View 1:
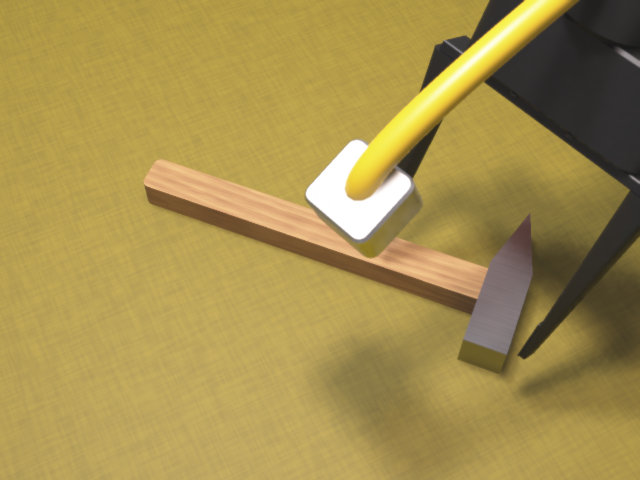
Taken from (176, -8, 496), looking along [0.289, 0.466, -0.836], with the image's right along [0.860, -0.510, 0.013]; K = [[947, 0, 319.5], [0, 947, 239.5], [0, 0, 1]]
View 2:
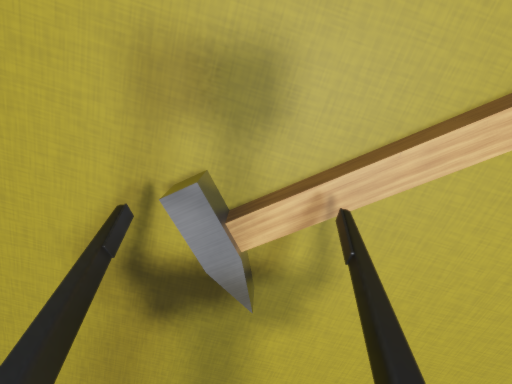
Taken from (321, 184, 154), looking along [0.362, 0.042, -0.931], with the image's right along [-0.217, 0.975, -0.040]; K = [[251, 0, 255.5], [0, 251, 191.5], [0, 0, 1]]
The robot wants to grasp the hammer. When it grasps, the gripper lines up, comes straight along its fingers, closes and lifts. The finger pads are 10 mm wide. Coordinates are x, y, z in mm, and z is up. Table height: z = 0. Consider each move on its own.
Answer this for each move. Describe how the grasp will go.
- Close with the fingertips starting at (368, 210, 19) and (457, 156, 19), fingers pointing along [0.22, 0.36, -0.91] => It slips out of the fingers as they lift.
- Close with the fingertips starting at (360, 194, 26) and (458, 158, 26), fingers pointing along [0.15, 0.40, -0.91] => It slips out of the fingers as they lift.
